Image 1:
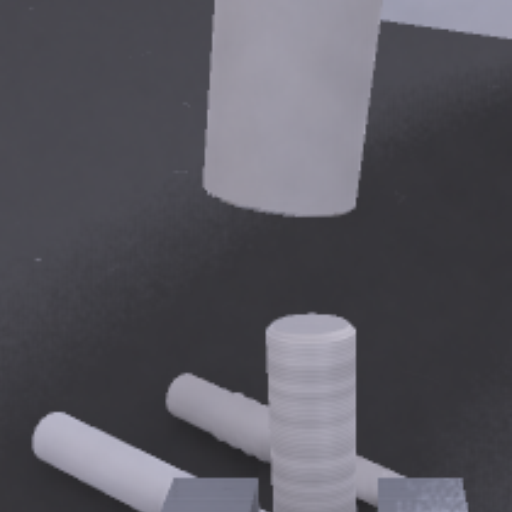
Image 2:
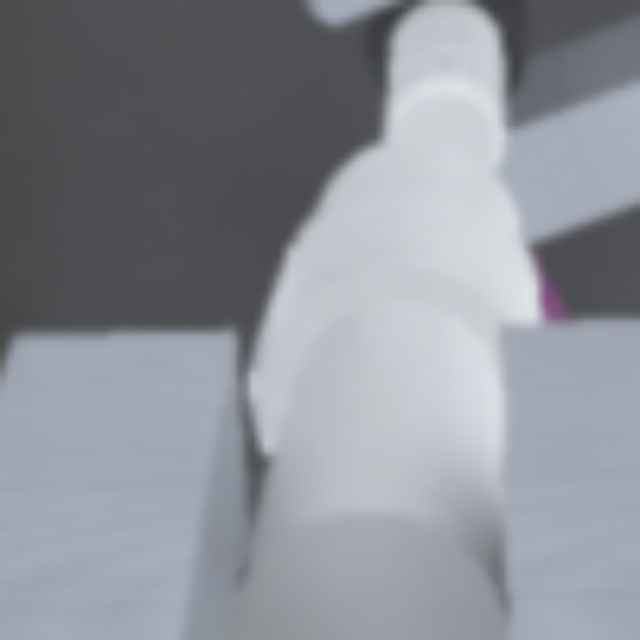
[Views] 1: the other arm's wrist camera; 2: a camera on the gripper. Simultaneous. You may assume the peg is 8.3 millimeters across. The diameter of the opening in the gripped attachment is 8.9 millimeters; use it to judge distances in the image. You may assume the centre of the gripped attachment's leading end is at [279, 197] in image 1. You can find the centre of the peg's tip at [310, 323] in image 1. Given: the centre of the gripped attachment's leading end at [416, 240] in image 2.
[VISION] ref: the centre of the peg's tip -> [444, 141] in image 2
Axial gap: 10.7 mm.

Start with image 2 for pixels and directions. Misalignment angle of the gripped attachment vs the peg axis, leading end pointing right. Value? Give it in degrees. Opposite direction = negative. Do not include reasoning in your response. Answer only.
1

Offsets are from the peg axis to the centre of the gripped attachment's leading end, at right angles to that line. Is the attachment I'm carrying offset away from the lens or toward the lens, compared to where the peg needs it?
It's offset away from the lens.

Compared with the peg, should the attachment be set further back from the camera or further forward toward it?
Further forward

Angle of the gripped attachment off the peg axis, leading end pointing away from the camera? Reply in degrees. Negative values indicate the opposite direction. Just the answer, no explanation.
9

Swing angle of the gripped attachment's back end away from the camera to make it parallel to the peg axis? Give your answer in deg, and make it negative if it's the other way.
9

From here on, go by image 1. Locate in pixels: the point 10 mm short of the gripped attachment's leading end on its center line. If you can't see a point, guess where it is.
[291, 77]

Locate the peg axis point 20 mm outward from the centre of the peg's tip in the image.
[305, 87]

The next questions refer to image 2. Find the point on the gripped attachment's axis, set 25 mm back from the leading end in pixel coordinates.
[407, 318]

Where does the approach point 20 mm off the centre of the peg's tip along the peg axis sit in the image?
[442, 234]

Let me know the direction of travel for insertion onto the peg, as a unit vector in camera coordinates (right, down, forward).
[0.01, -0.41, 0.91]

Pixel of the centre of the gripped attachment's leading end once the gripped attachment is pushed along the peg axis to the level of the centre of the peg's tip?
[419, 190]

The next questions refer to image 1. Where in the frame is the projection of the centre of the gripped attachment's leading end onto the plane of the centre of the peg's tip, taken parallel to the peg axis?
[283, 315]

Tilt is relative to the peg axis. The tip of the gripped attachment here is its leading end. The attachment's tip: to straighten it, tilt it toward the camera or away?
Toward, by 3°.

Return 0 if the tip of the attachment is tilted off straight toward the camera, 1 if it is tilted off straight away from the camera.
1
